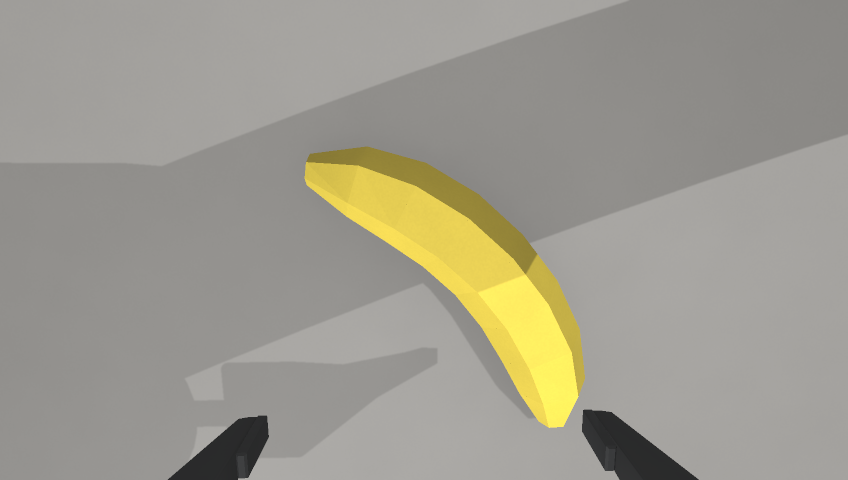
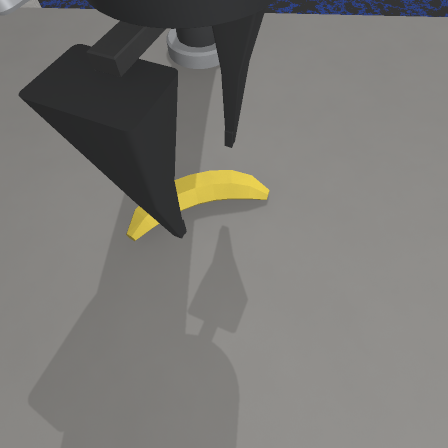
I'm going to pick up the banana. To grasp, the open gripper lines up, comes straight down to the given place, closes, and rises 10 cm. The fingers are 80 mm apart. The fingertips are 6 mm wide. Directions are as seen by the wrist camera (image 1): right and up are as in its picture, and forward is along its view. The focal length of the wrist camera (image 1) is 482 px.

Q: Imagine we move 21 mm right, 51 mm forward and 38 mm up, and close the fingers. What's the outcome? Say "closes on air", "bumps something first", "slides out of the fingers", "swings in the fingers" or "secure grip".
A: secure grip
